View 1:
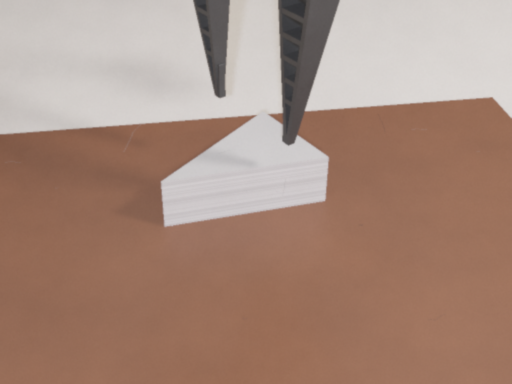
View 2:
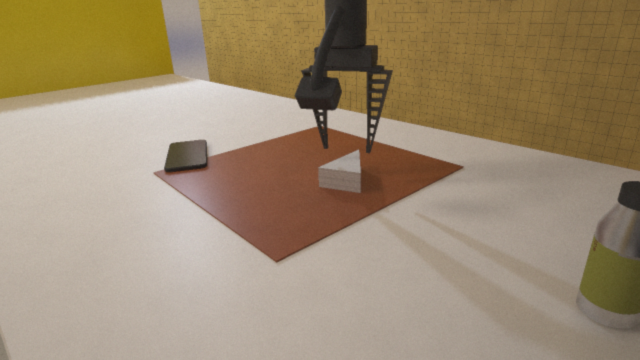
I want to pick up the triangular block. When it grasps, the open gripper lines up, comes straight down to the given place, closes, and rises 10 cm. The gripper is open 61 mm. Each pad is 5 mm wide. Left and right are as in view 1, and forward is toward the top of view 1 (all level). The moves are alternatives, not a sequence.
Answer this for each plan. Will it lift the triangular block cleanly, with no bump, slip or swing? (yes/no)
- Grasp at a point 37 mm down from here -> yes
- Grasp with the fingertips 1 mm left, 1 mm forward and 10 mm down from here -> no
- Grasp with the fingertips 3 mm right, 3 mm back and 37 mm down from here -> yes
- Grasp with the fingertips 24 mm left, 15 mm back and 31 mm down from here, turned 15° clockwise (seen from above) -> yes
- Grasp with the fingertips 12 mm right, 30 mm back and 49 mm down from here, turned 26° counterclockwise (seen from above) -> no
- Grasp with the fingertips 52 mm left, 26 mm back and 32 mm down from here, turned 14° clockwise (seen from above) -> yes
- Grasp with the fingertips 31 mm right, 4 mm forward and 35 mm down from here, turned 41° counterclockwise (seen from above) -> no
